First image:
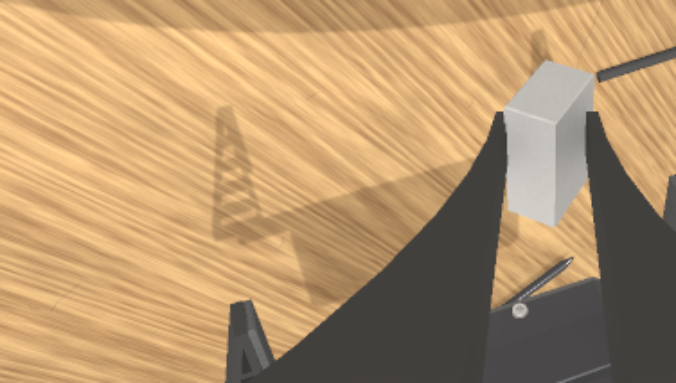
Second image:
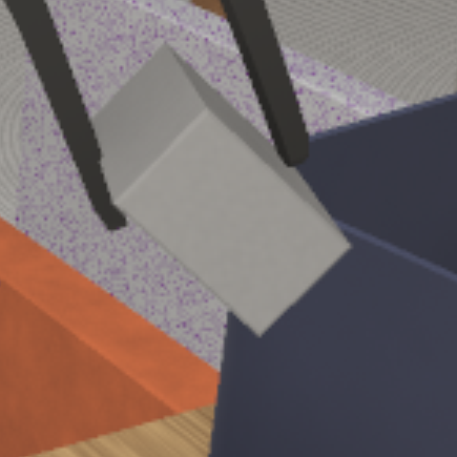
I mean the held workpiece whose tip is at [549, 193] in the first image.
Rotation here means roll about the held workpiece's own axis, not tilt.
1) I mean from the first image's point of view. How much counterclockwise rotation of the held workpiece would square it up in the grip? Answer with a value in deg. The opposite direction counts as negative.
27
